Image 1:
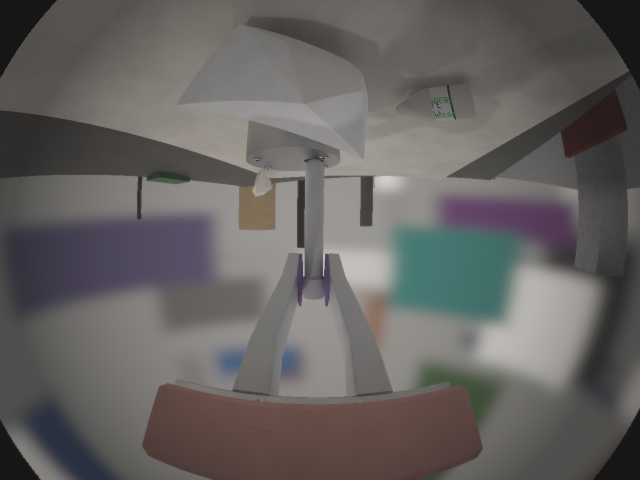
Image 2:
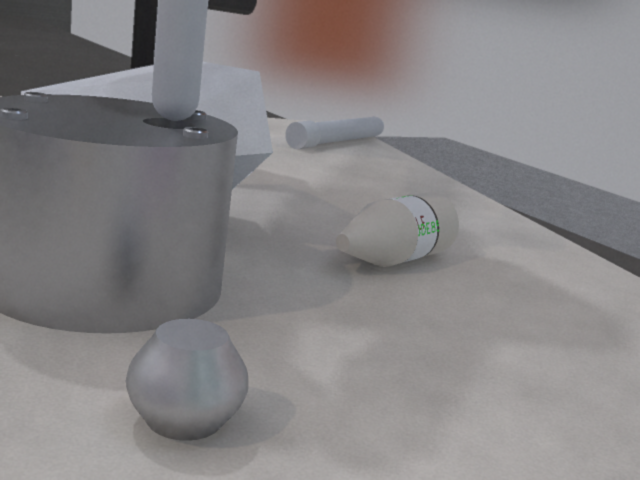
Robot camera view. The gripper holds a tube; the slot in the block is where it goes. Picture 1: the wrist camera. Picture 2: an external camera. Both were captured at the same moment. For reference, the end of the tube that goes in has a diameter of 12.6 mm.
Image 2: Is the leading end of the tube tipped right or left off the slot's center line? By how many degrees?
0 deg
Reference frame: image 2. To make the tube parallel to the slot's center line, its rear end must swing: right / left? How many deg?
0 deg
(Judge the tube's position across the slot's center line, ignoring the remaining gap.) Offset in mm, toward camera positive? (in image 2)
-5.1 mm
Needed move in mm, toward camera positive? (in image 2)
5.1 mm
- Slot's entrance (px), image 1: [313, 160]
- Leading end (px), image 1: [315, 159]
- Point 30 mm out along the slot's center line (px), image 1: [313, 203]
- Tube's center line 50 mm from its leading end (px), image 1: [314, 233]
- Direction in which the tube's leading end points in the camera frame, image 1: [0.01, -0.99, -0.13]
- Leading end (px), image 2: [173, 119]
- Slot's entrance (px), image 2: [169, 123]
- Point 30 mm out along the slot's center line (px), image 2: [178, 6]
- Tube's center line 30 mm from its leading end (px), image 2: [182, 5]
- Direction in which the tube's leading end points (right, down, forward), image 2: [-0.14, 0.94, 0.30]
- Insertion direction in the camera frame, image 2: [-0.14, 0.94, 0.30]
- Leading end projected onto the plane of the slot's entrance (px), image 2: [173, 120]
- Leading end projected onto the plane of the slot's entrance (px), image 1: [315, 159]
